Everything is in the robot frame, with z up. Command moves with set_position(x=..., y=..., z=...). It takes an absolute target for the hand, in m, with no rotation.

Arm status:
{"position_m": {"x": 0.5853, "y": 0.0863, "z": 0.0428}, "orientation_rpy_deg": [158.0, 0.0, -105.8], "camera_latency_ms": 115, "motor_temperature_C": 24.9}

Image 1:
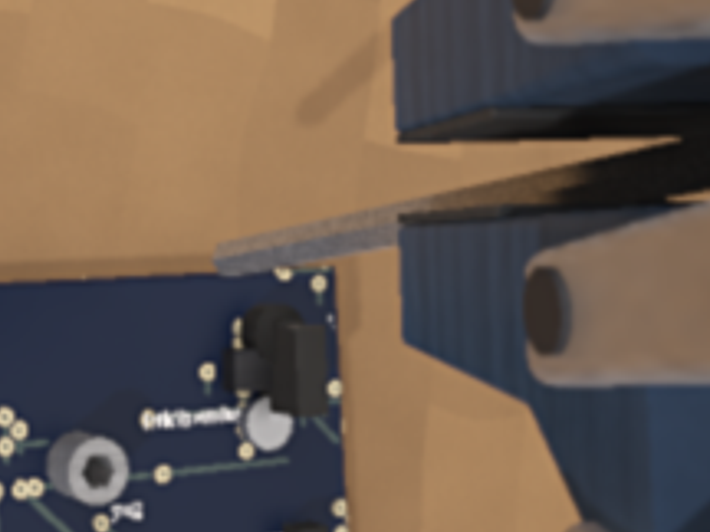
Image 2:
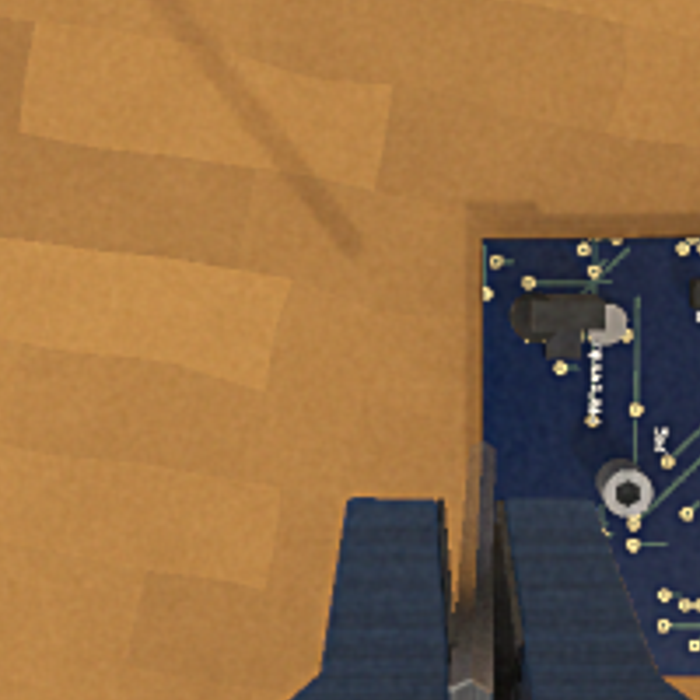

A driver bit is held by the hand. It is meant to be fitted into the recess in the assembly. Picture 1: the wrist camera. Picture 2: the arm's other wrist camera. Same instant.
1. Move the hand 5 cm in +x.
set_position(x=0.6353, y=0.0863, z=0.0428)
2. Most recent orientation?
[158.0, 0.0, -105.8]
